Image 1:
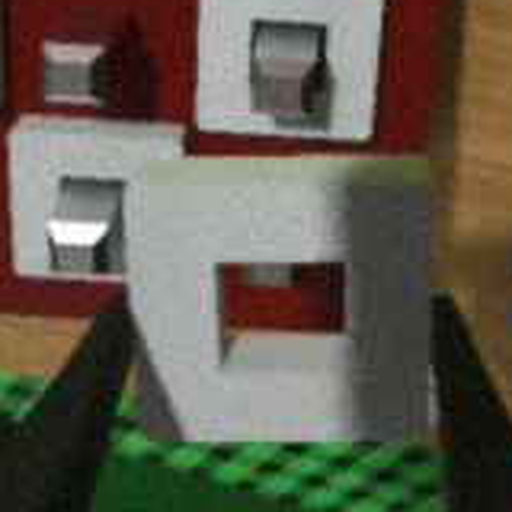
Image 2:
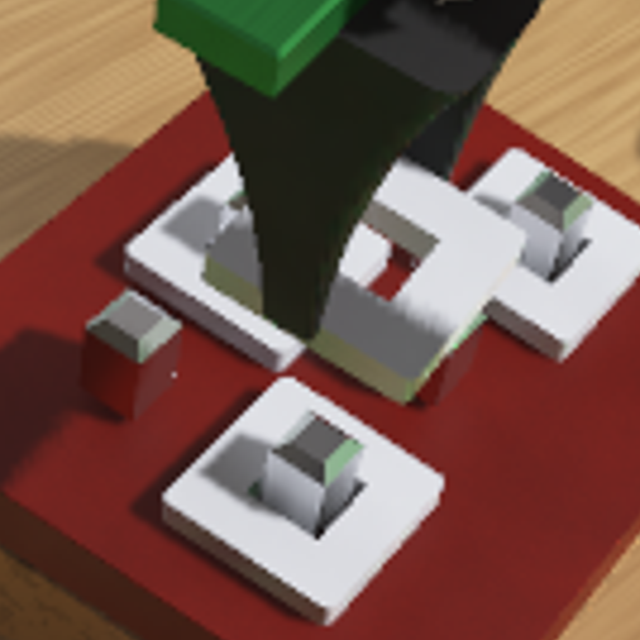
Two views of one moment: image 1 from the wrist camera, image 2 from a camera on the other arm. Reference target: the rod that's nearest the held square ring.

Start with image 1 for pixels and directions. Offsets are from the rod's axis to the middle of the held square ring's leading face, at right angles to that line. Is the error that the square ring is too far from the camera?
No

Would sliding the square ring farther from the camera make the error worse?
No

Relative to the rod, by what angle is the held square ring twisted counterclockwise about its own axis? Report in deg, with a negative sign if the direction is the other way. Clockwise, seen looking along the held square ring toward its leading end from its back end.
4.2
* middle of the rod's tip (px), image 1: [282, 93]
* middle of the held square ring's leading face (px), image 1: [285, 282]
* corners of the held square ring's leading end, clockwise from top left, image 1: [134, 154], [430, 154], [424, 400], [151, 401]
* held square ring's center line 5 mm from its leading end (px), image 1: [281, 314]
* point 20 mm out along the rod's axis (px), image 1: [270, 165]
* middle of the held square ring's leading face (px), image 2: [363, 269]
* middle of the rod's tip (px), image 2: [319, 440]
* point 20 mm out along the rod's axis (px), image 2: [338, 359]
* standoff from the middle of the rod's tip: 45 mm
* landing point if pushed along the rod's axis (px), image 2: [316, 464]
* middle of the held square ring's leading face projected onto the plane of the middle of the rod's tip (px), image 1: [306, 82]
